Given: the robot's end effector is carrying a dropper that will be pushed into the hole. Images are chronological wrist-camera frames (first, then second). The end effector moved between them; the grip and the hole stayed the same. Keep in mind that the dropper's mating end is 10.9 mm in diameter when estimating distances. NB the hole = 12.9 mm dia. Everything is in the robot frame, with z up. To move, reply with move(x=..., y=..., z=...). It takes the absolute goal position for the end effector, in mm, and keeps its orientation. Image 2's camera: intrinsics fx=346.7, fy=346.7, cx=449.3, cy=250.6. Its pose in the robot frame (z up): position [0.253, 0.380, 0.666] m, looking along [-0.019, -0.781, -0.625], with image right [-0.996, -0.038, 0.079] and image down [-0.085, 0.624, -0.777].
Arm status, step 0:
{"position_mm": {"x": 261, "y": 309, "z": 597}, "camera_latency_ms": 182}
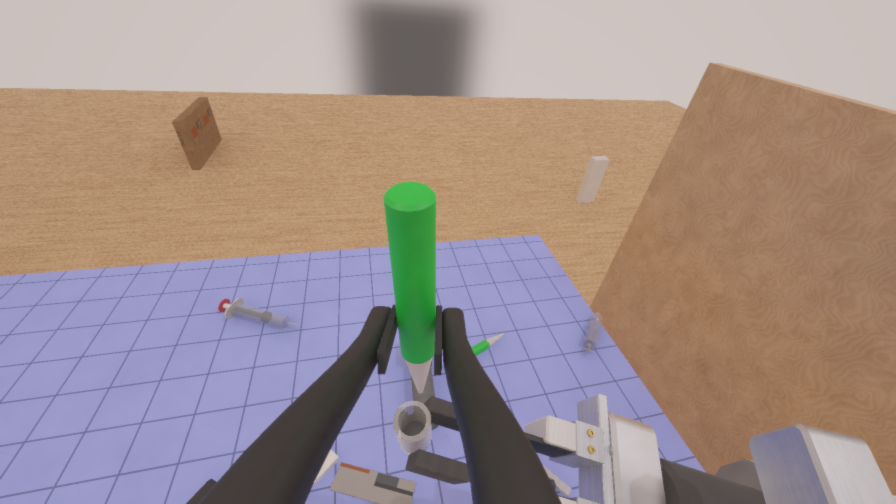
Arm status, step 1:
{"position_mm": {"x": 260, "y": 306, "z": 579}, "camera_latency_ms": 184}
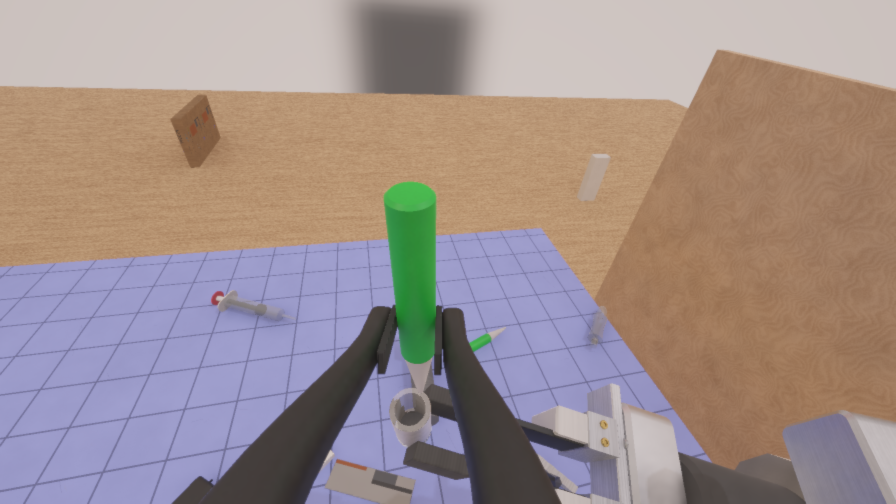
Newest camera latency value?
184 ms
